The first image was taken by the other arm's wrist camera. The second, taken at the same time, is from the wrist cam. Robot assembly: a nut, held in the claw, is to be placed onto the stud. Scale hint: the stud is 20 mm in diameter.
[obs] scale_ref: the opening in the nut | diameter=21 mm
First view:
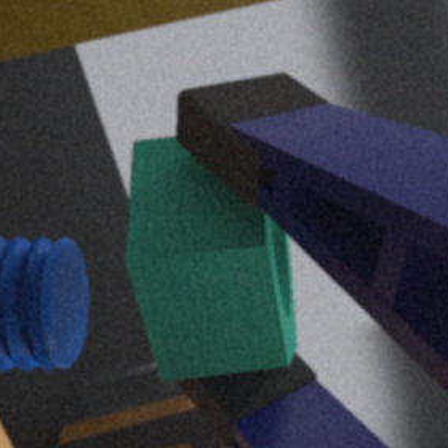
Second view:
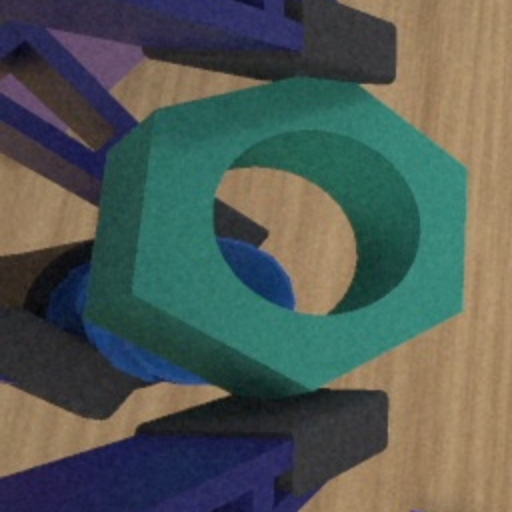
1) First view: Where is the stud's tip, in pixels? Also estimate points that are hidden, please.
(71, 303)
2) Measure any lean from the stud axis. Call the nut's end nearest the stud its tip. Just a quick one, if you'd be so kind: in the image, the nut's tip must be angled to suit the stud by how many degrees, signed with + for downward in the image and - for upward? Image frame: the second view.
-8°
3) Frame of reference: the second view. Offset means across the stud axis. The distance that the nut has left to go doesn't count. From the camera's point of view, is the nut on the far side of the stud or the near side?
The far side
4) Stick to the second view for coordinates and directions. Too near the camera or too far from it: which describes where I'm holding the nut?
Too far from it.
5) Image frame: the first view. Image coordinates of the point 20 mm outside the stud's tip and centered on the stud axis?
(207, 302)
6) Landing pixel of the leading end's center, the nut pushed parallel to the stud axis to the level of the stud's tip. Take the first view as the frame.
(63, 260)
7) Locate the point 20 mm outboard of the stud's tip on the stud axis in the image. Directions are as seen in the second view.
(274, 309)
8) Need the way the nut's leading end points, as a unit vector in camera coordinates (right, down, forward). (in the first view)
[-0.99, 0.12, -0.01]
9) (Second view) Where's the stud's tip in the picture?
(213, 310)
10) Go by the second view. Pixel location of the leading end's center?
(265, 250)
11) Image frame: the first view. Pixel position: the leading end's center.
(164, 260)
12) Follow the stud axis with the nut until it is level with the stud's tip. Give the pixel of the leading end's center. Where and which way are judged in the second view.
(223, 255)
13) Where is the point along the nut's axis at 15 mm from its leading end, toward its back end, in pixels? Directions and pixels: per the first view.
(267, 248)
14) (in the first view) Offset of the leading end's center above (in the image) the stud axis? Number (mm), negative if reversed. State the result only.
6.2
